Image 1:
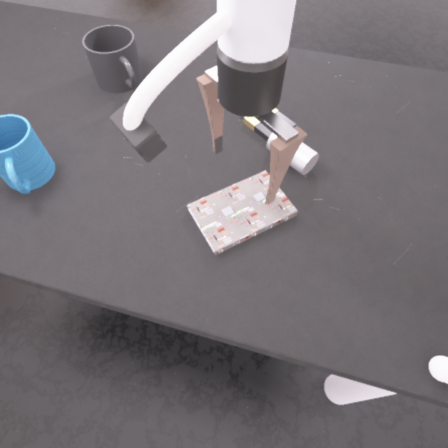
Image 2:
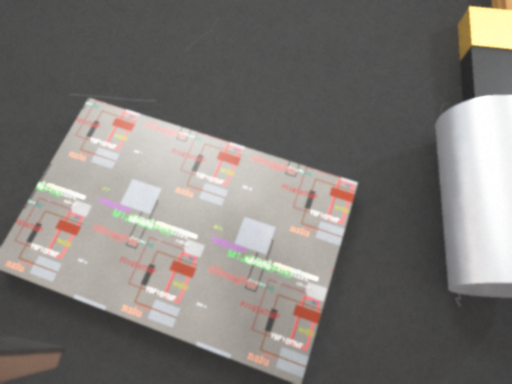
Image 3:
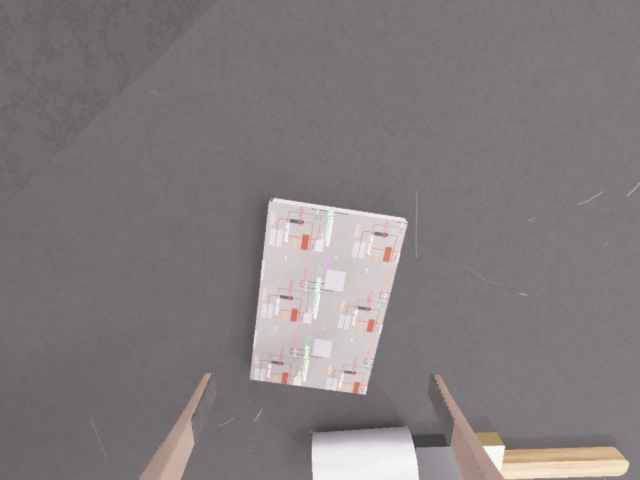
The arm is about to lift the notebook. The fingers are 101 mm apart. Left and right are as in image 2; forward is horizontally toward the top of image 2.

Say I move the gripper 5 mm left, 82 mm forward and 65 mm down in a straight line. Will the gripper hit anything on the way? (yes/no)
no
